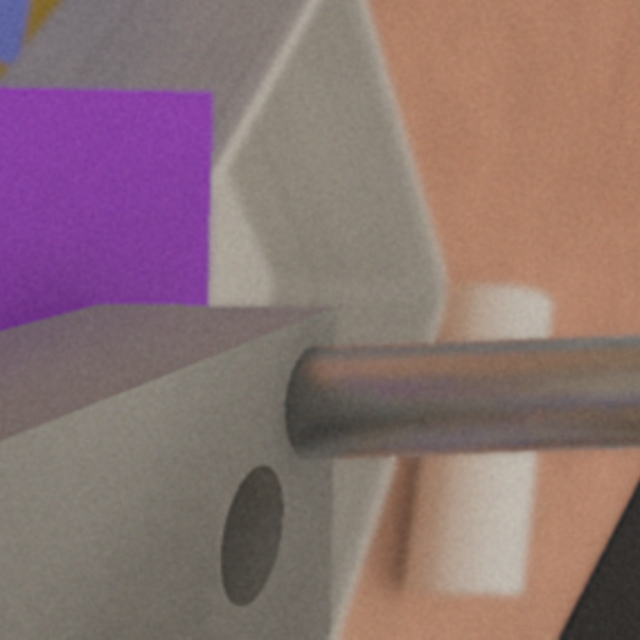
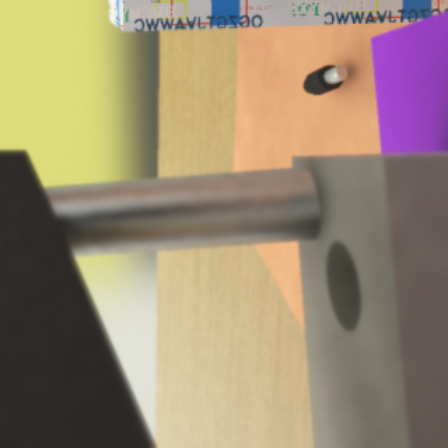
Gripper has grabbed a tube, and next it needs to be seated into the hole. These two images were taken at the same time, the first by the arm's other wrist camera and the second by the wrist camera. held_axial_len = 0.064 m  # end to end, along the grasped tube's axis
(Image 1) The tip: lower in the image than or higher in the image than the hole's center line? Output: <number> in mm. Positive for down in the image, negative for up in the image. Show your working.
Tip at x=312, y=402, hole at x=253, y=534
Gap along the axis ≈ 0.5 mm
Pushed straight in, it lands at x=306, y=402
Its miss has a component of 133.6 px up in the image
Scale that way ≈ 13.93 px/mm
Offset = 133.6 / 13.93 = 9.6 mm
=> -9.6

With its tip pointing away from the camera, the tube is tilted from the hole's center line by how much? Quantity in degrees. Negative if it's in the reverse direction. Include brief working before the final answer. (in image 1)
Tip at x=312, y=402
20 mm back along its center line: x=563, y=393
If it were straight, that would be at x=566, y=405
The difference has a component of 3.7 px towards the camera
At about 2.73 px/mm, that's 3.7 / 2.73 = 1.4 mm
Its rear end leans asin(1.4 / 20) = 4° that way, so its tip points away from the camera
=> 4

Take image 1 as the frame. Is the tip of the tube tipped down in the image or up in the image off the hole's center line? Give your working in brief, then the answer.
Tip at x=312, y=402
20 mm back along its center line: x=563, y=393
If it were straight, that would be at x=566, y=405
The difference has a component of 11.1 px up in the image
At about 13.07 px/mm, that's 11.1 / 13.07 = 0.8 mm
Its rear end leans asin(0.8 / 20) = 2° that way, so its tip points down in the image
=> Down

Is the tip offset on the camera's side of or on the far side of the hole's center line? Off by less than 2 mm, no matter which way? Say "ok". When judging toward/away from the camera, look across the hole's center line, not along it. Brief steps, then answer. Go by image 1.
Image 1: tip at x=312, y=402, hole at x=253, y=534
Image 2: tip at x=308, y=202, hole at x=342, y=285
Let g be the gap along the axis, d the offset away from image 1's camera, and s the offset downward in image 1
s ≈ -9.6 mm
In image 1 it looks 2.7 mm out along the axis: 0.92 g + 0.4 d + 0.02 s = 2.7
In image 2 it looks -9.7 mm across the axis (down is positive): -0.9 d + 0.44 s = -9.7
Solving: g = 0.5 mm, d = 6.1 mm
=> Far side
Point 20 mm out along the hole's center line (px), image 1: x=532, y=537
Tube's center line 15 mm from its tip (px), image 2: x=184, y=212
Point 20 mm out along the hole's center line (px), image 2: x=162, y=289
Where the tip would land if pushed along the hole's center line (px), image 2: x=312, y=202
